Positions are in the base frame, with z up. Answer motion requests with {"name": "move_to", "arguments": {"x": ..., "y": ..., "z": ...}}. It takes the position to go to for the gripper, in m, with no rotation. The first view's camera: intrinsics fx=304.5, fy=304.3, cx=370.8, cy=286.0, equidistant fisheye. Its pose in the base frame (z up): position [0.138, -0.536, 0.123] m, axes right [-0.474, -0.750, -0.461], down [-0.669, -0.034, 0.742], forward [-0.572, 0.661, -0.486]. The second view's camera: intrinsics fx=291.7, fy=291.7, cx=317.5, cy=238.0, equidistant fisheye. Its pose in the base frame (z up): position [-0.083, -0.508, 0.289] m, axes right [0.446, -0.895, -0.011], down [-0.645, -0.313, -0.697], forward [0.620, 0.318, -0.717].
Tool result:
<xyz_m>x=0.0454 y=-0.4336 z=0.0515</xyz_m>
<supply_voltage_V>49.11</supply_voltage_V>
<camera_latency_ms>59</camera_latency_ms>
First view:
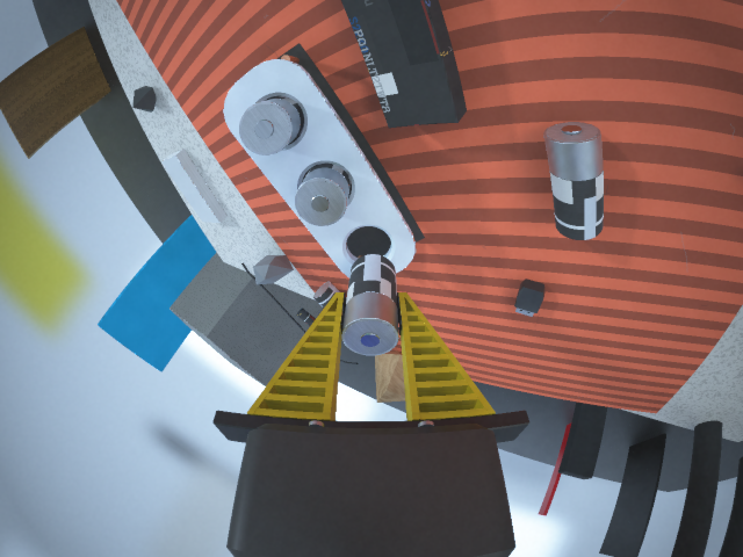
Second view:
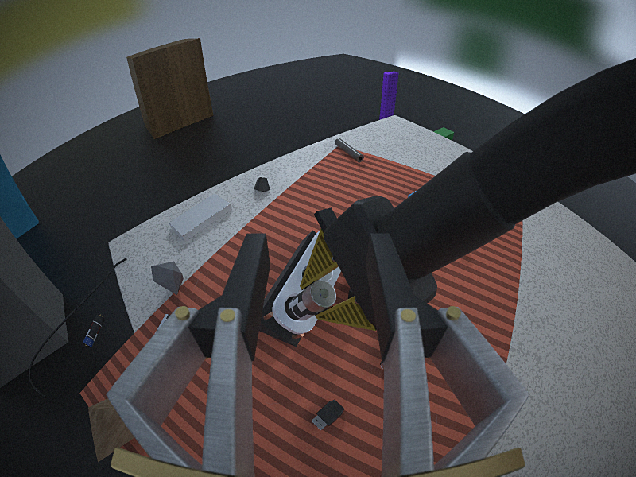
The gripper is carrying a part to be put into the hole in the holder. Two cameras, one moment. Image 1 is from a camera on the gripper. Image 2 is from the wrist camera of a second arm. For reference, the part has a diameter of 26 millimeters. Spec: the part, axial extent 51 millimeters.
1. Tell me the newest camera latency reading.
59 ms

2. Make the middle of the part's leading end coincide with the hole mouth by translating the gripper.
{"name": "move_to", "arguments": {"x": 0.0522, "y": -0.4258, "z": 0.0374}}
